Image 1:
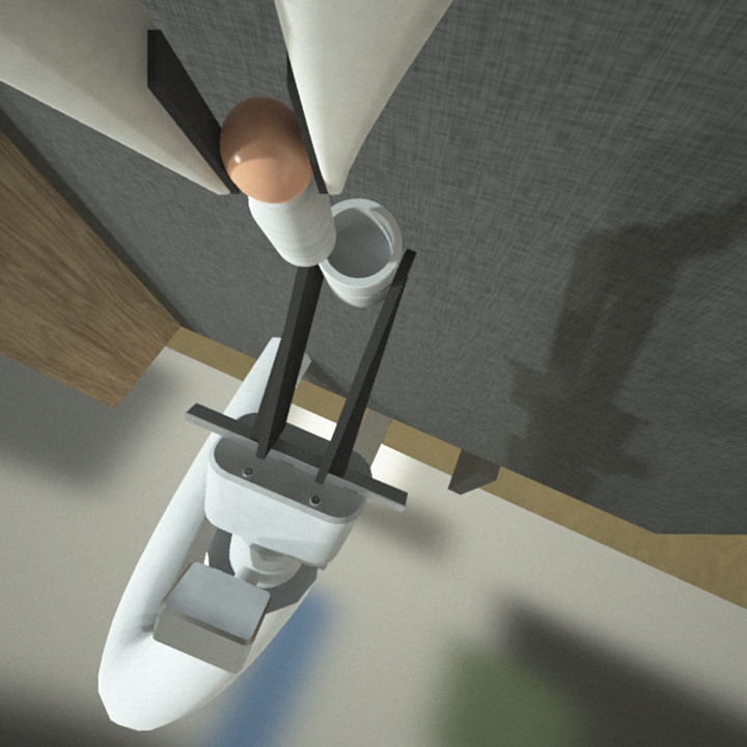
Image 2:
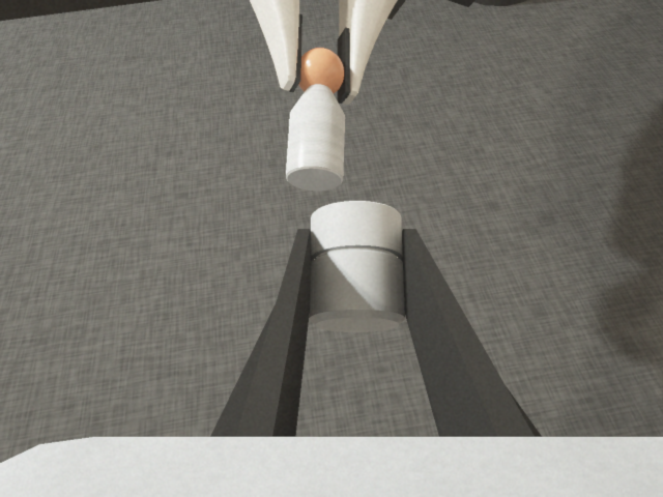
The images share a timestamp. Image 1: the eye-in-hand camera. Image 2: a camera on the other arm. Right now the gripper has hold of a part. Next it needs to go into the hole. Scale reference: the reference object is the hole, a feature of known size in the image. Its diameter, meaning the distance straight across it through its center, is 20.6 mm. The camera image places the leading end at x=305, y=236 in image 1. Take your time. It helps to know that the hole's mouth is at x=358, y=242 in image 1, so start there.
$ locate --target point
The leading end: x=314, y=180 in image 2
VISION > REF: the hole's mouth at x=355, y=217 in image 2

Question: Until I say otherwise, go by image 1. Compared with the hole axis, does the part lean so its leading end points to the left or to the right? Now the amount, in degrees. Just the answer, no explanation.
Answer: left, 1°
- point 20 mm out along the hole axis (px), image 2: x=355, y=155
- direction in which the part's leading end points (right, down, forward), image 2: [-0.04, 0.95, -0.31]

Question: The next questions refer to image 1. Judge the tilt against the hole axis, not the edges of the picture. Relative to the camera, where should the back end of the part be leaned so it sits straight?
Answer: Away from the camera
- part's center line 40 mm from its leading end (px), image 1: x=260, y=134
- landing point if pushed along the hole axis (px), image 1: x=311, y=248
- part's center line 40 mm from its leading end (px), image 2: x=320, y=60
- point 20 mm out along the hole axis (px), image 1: x=354, y=209
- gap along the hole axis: 8.7 mm
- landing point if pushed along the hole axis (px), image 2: x=313, y=208

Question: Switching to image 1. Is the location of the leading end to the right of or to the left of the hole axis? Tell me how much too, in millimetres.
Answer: left, 13.5 mm

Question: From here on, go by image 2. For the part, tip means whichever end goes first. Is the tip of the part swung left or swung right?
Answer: It's swung left.
